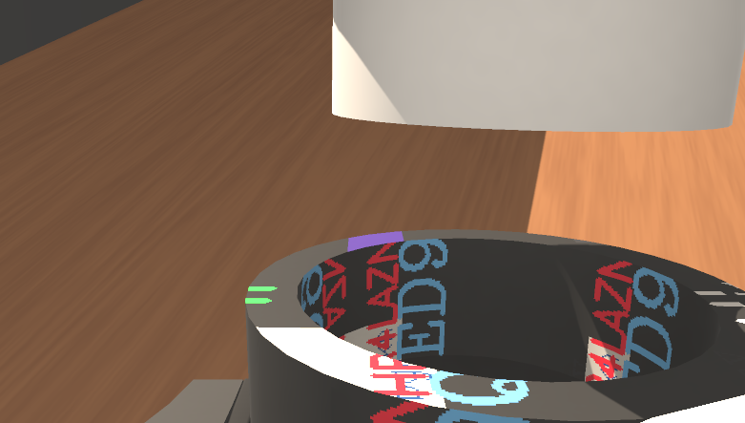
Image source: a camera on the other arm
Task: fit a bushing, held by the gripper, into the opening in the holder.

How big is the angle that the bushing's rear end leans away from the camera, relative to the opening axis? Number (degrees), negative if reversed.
0

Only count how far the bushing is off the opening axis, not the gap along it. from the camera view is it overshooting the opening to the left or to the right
to the right

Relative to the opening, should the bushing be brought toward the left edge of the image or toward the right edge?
It should be brought toward the left edge.

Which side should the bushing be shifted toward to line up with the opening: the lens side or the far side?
the lens side

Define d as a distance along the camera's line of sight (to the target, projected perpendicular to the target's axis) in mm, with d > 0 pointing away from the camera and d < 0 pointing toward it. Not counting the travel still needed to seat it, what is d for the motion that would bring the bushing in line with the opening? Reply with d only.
-6.4

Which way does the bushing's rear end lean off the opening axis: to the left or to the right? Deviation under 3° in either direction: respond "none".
none

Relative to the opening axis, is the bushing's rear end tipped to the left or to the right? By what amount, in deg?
right, 1°

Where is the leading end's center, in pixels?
(515, 115)

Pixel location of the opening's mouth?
(492, 287)

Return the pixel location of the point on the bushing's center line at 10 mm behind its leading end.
(523, 14)

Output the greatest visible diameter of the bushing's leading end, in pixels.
397 px

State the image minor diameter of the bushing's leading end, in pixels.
24 px

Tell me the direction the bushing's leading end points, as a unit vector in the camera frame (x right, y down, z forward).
[-0.01, 0.97, 0.25]

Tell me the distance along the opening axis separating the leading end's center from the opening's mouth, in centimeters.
1.71 cm

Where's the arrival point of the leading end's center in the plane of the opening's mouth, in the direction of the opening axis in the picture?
(505, 270)

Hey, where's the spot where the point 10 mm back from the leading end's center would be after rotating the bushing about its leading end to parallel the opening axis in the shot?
(522, 14)
